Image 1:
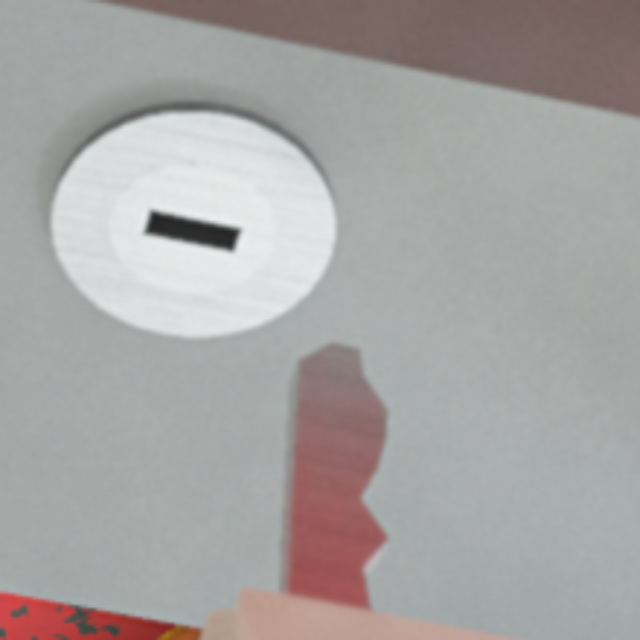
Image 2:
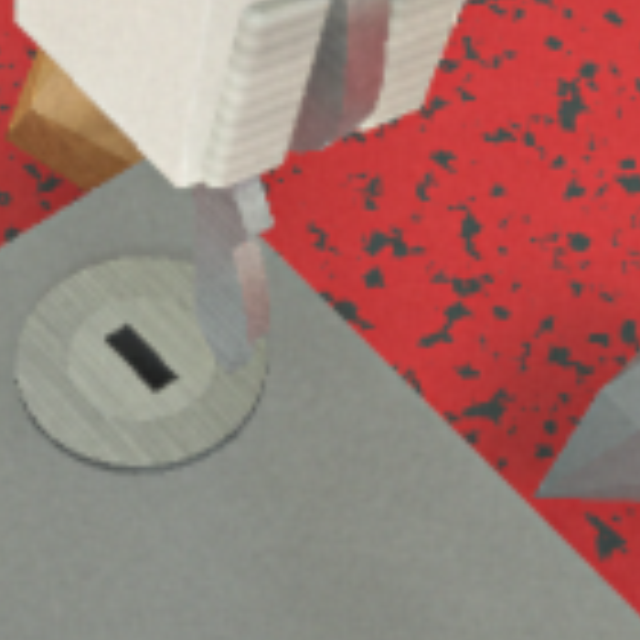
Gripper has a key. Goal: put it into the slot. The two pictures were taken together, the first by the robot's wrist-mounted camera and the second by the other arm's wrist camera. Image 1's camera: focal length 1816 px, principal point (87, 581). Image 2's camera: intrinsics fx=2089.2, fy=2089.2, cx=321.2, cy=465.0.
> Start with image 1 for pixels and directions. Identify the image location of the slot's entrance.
(192, 230)

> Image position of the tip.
(341, 357)

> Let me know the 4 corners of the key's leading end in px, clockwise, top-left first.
(332, 342), (359, 348), (350, 371), (322, 365)

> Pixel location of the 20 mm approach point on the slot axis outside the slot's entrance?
(181, 405)

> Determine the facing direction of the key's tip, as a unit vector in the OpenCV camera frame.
[0.11, -0.73, 0.67]

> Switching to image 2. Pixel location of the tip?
(233, 358)

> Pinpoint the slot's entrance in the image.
(141, 358)

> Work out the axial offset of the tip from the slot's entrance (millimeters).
12.8

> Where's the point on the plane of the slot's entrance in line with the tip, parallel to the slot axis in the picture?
(233, 438)

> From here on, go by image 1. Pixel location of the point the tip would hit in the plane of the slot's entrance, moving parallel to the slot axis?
(339, 248)

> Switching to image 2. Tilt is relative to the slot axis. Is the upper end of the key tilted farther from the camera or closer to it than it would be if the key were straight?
farther

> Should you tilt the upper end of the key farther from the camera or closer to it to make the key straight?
closer

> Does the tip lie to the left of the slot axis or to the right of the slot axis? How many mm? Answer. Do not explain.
8.0 mm right

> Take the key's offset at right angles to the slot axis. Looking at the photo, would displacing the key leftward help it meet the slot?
Yes

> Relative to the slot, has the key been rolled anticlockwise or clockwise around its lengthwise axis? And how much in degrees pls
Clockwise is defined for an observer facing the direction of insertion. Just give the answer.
1° clockwise

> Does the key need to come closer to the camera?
No.

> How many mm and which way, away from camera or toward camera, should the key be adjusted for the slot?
8.9 mm away from the camera.

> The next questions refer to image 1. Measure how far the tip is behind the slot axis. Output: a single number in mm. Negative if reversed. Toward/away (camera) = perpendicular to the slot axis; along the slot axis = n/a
1.7

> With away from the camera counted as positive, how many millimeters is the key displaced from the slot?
1.7 mm

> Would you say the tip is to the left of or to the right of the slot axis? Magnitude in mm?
11.9 mm right

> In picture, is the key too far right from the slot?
Yes
